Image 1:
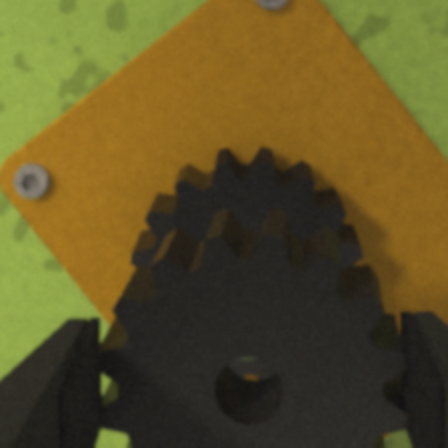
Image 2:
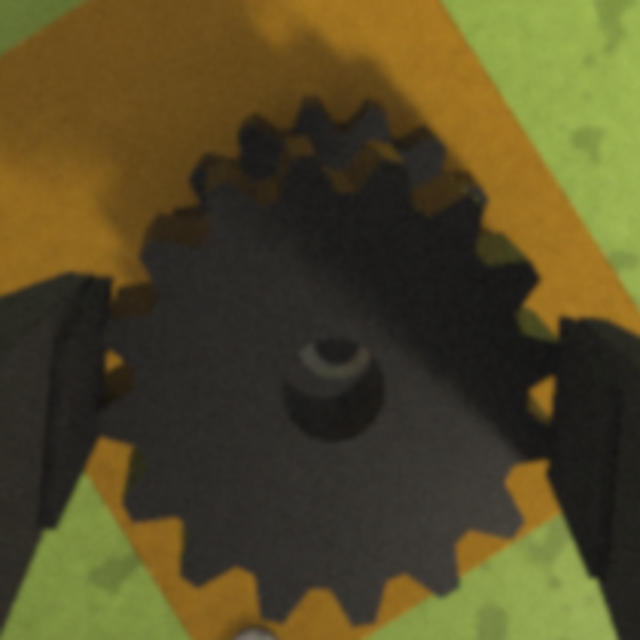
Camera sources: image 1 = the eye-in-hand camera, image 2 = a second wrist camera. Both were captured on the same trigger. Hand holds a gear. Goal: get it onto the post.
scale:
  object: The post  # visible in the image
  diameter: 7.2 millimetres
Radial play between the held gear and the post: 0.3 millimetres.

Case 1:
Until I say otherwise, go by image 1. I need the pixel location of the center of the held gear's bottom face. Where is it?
(255, 349)

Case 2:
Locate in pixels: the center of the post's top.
(245, 338)

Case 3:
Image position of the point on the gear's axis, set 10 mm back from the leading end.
(249, 387)

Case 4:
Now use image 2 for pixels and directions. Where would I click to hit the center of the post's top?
(337, 341)

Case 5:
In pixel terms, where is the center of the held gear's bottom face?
(323, 350)

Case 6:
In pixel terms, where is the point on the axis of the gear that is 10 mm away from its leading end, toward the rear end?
(332, 387)

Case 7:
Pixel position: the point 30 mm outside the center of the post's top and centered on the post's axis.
(346, 470)

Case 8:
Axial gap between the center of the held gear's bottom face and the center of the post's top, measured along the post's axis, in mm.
3 mm

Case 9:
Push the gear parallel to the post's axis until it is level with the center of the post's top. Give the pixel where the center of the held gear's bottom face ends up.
(322, 339)

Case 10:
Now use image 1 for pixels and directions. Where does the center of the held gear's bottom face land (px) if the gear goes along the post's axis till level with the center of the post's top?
(255, 338)

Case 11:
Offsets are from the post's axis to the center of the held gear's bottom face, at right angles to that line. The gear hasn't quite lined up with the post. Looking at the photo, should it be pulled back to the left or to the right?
It should be pulled back to the left.

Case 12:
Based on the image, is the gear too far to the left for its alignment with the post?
No

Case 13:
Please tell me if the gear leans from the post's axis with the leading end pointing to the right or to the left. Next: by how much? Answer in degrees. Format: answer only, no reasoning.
4° right

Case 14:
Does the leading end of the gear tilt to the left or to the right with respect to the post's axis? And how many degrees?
4° right
